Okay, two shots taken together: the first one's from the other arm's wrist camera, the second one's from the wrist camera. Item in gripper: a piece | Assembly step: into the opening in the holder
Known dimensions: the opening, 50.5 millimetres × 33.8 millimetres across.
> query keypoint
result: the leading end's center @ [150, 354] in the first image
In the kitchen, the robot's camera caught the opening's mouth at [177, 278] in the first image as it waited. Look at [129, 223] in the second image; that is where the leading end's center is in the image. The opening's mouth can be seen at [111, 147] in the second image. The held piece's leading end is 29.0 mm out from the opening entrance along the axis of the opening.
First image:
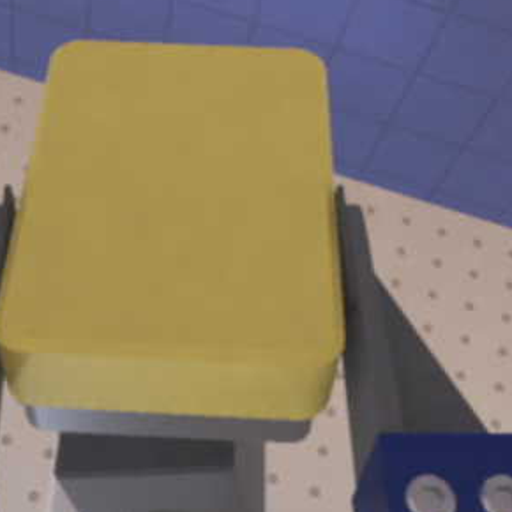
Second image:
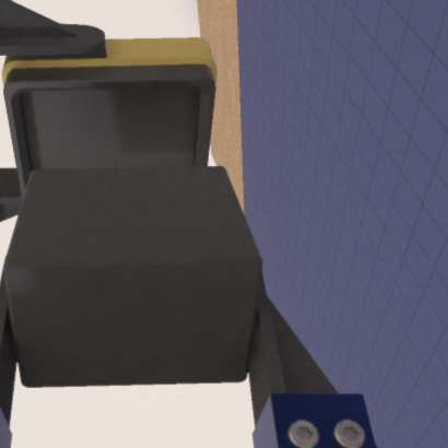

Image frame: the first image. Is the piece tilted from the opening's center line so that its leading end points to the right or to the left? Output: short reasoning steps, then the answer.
Leading end at [150, 354]
30 mm back along its center line: [181, 433]
If it were straight, that would be at [152, 432]
The difference has a component of 28.5 px to the right
At about 4.71 px/mm, that's 28.5 / 4.71 = 6.1 mm
Its back end leans asin(6.1 / 30) = 12° that way, so its leading end points to the left
Answer: Left
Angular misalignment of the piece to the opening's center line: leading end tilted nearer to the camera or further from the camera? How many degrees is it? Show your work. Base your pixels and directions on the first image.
Leading end at [150, 354]
30 mm back along its center line: [181, 433]
If it were straight, that would be at [152, 432]
The difference has a component of 2.8 px nearer to the camera
At about 4.2 px/mm, that's 2.8 / 4.2 = 0.7 mm
Its back end leans asin(0.7 / 30) = 1° that way, so its leading end points further from the camera
Answer: 1° further
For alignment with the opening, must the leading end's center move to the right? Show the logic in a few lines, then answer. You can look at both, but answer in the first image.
Leading end at [150, 354], opening at [177, 278]
Gap along the axis ≈ 29.0 mm
Pushed straight in, it lands at [148, 257]
Its miss has a component of 29.4 px to the left
Scale that way ≈ 6.13 px/mm
Offset = 29.4 / 6.13 = 4.8 mm
Answer: Yes
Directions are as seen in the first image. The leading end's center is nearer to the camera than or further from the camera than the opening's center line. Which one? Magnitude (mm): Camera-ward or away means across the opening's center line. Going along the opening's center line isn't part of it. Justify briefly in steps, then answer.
The first image: leading end at [150, 354], opening at [177, 278]
The second image: leading end at [129, 223], opening at [111, 147]
Let g be the gap along the axis, d the offset away from the first image's camera, and s the offset to the right in the first image
s ≈ -4.8 mm
In the first image it looks 14.5 mm out along the axis: 0.62 g - 0.79 d - 0.02 s = 14.5
In the second image it looks 4.1 mm across the axis (right is positive): 1.0 d + 0.06 s = 4.1
Solving: g = 28.8 mm, d = 4.4 mm
Answer: 4.4 mm further
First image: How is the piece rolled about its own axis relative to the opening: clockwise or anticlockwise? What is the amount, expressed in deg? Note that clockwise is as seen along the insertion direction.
0°
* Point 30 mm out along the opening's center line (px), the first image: [176, 377]
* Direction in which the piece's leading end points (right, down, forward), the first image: [-0.20, -0.64, -0.75]
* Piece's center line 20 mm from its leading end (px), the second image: [130, 263]
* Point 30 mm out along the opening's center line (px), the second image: [113, 211]
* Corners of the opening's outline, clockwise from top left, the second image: [17, 95], [202, 91], [193, 192], [32, 196]
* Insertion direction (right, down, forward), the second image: [-0.03, -0.72, 0.69]
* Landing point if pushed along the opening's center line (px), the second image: [126, 161]
